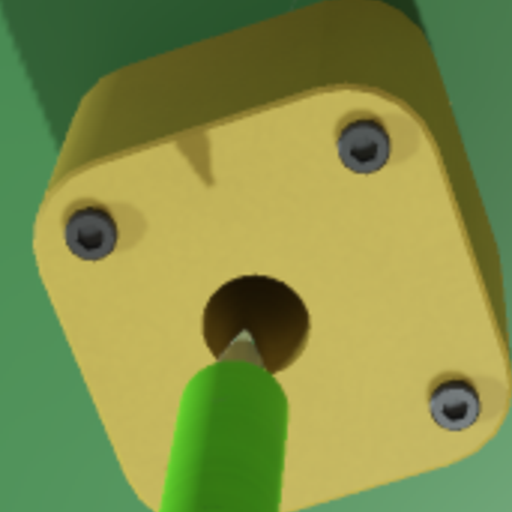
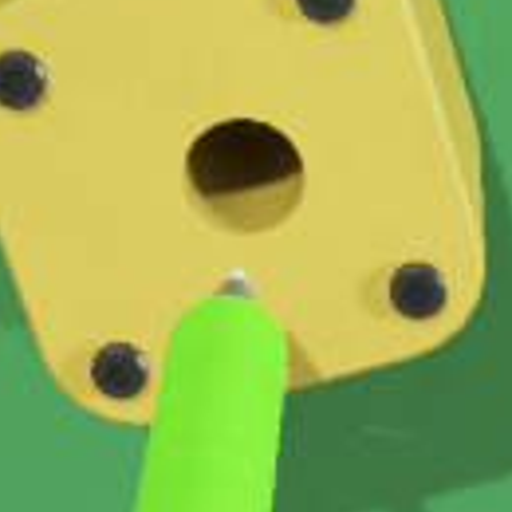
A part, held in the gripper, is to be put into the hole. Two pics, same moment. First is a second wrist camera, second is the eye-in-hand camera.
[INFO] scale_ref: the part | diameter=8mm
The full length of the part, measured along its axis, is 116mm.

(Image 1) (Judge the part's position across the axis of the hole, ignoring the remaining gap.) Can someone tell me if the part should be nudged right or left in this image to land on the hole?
It should be nudged right.
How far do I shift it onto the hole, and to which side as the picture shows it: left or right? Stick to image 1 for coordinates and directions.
1 mm to the right
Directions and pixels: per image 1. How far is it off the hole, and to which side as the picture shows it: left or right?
1 mm to the left
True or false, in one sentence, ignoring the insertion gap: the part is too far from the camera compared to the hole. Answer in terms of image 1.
False, it is not too far from the camera.
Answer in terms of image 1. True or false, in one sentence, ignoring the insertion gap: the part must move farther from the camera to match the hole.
True, it must move farther from the camera.
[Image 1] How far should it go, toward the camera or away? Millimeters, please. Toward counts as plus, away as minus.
-3 mm
